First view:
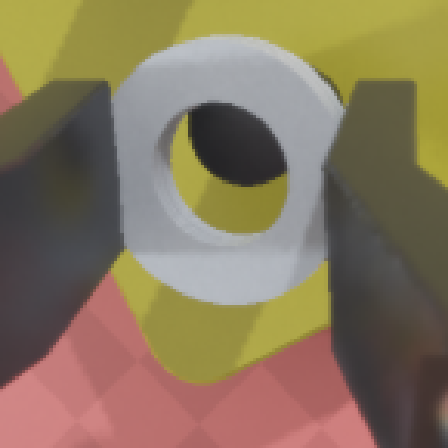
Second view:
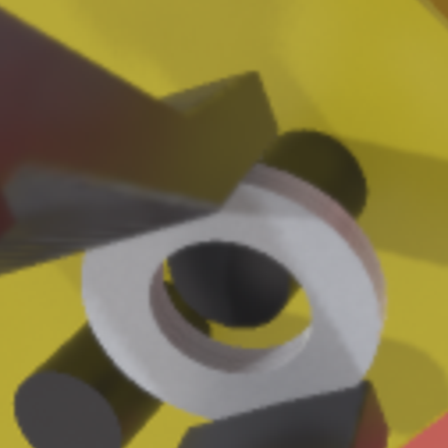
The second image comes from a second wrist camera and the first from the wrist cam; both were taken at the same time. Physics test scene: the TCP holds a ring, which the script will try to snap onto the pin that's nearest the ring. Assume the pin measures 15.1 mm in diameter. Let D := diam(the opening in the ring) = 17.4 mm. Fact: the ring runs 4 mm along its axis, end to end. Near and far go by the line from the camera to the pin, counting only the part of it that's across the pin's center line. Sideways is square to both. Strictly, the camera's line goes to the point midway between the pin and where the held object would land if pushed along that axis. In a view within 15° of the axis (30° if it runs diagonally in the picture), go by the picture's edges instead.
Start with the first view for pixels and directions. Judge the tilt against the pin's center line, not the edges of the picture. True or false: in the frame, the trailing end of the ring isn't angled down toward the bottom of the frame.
False

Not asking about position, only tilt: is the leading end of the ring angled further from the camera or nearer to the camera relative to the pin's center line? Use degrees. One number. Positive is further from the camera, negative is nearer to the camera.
-10

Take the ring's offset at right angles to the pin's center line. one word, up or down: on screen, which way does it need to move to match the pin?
up
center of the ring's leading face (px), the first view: (236, 165)
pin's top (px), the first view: (246, 126)
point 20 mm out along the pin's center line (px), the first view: (193, 138)
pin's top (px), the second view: (227, 271)
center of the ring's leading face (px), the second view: (241, 285)
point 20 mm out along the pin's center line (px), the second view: (136, 367)
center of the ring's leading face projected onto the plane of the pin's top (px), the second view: (260, 264)
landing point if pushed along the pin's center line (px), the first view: (247, 161)
